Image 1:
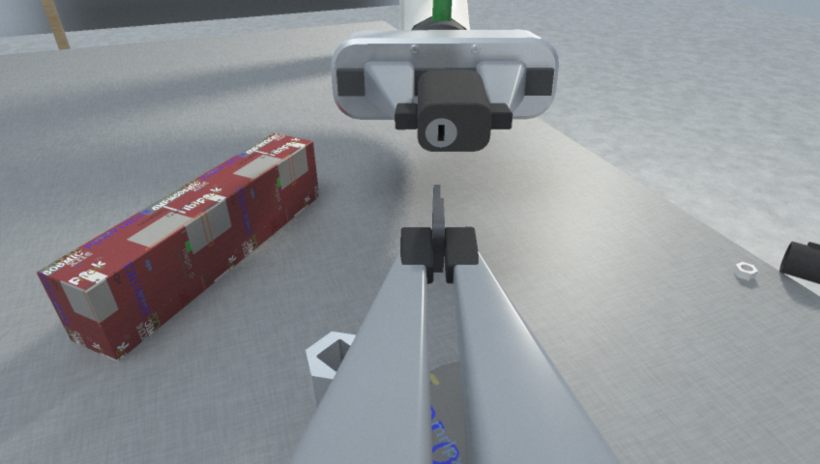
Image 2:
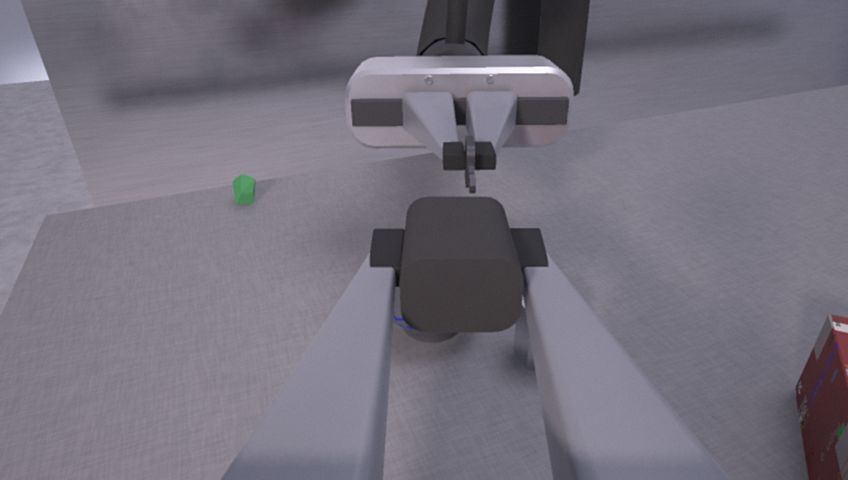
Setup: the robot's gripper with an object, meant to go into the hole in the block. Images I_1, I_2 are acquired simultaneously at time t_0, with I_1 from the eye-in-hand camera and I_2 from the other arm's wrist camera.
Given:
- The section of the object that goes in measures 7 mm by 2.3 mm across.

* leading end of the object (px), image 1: (436, 187)
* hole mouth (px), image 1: (441, 133)
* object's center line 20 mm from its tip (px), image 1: (437, 219)
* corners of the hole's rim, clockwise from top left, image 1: (438, 124), (444, 124), (444, 141), (437, 141)
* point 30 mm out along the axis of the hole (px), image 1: (443, 169)
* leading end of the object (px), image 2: (473, 188)
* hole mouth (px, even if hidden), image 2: (472, 233)
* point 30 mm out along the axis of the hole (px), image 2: (467, 195)
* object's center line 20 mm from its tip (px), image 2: (470, 169)
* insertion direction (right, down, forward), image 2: [-0.01, 0.47, -0.88]
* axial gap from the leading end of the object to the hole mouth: 40.3 mm
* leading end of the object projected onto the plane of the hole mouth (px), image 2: (481, 237)
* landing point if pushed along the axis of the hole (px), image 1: (434, 136)
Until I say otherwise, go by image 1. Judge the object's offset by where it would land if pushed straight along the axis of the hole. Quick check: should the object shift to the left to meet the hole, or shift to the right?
It should shift to the right.
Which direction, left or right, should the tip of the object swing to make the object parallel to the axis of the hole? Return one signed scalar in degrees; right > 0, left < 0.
-1
